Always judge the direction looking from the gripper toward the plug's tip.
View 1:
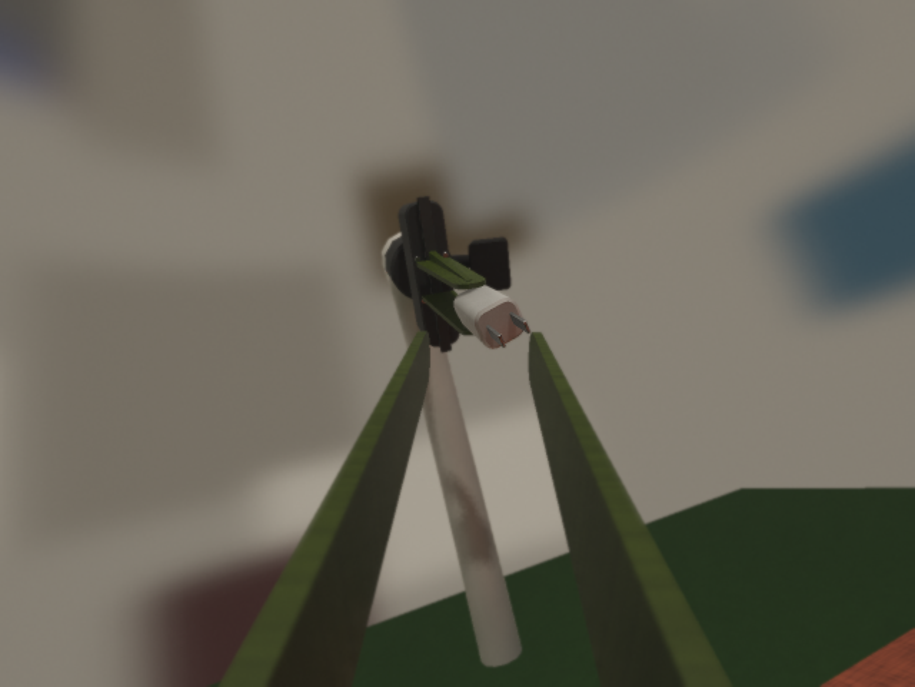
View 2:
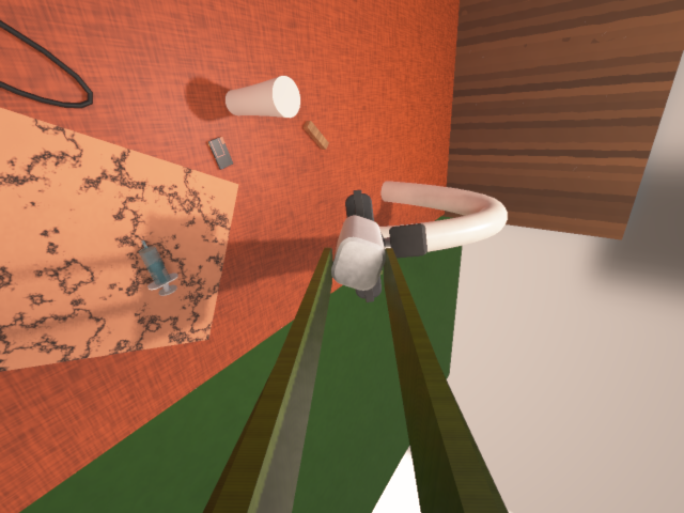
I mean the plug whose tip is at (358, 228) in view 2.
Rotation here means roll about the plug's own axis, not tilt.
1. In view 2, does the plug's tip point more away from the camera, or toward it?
away
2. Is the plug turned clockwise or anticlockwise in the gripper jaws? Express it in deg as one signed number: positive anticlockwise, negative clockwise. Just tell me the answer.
-19
